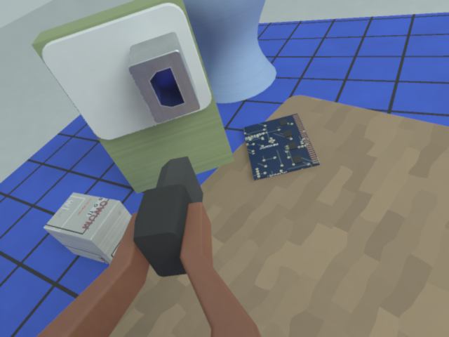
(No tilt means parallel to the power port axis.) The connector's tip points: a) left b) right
b

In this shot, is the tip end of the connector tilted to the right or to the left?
It's tilted to the right.

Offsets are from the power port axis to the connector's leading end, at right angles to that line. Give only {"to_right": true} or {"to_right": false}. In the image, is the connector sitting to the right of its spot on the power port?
{"to_right": true}

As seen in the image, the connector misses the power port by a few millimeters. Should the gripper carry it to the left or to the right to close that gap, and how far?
To the left, 2 mm

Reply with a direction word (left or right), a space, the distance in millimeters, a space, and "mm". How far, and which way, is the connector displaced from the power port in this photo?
right 2 mm

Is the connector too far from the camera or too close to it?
Too far from the camera, by 10 mm.

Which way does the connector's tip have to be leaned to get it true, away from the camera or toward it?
Toward

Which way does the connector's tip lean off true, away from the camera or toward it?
Away
